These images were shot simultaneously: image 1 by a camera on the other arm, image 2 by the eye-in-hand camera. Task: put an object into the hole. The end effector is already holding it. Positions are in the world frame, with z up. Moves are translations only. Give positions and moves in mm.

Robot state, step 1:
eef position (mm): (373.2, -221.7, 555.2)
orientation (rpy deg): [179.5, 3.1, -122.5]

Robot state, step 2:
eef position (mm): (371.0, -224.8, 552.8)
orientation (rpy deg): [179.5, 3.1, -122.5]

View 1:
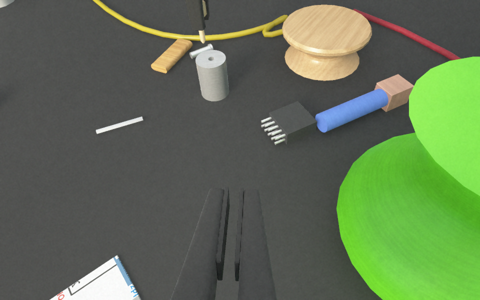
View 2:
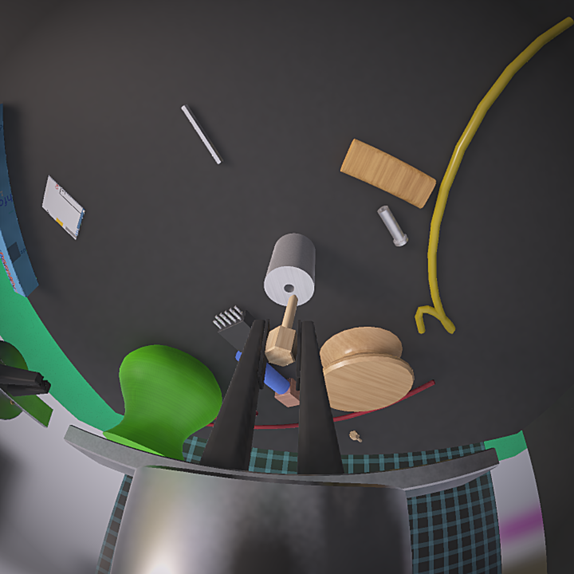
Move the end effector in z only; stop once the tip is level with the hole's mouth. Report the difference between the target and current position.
(0.0, 0.0, -12.2)

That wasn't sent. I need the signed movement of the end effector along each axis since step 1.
(-2.2, -3.1, -2.4)

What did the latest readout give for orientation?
[179.5, 3.1, -122.5]
